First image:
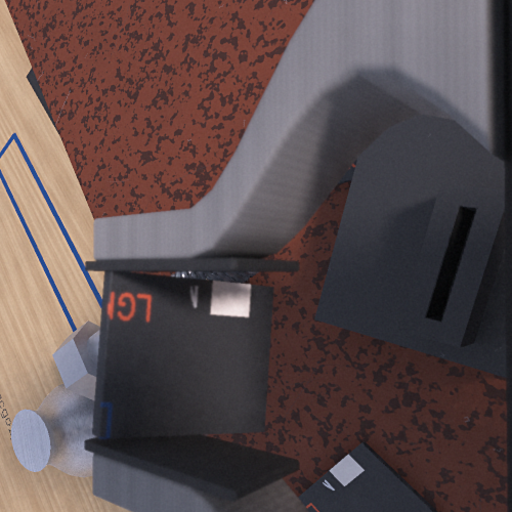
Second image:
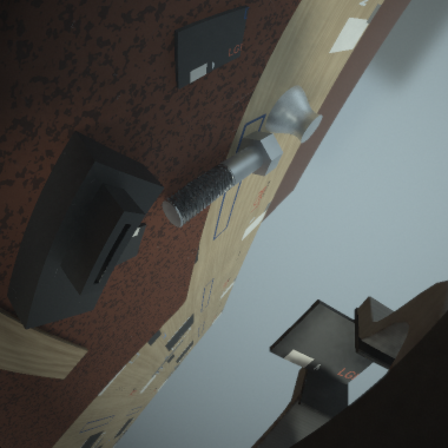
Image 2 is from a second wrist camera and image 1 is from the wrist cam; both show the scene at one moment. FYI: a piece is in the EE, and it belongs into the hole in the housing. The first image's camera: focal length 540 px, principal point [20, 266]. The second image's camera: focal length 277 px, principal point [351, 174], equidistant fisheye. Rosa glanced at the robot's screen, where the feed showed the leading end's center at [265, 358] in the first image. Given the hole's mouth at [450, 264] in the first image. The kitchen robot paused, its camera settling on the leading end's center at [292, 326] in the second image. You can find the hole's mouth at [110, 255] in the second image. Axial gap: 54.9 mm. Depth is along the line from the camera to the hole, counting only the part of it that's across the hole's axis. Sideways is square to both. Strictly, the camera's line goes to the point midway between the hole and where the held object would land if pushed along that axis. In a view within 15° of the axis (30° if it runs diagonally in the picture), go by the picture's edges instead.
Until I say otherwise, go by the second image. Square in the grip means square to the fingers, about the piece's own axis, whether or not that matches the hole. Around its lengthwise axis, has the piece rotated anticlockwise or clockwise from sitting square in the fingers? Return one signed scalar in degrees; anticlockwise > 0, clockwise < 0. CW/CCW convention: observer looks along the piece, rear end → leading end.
-1

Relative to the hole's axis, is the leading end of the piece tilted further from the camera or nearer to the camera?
Nearer

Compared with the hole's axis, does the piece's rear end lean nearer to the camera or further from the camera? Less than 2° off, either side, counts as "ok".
Further

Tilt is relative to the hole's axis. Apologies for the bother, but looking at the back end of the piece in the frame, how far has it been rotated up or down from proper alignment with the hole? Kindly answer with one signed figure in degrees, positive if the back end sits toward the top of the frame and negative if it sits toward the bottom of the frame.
+7°

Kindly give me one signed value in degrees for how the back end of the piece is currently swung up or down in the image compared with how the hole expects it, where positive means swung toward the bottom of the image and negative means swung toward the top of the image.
-7°

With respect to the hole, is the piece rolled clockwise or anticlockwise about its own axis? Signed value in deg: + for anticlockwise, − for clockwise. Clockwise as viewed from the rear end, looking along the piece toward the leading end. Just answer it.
13

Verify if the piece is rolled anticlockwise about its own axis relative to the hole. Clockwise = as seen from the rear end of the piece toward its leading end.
Yes
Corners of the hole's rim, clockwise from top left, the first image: [459, 206], [476, 208], [441, 321], [425, 317]
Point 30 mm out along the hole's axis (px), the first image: [405, 261]
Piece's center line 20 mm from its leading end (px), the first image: [168, 355]
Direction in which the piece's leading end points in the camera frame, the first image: [0.92, 0.09, 0.39]
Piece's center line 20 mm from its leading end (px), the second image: [343, 352]
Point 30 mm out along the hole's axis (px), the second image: [179, 328]
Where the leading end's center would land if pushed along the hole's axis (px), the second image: [154, 209]
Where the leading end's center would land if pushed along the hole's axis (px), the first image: [379, 336]
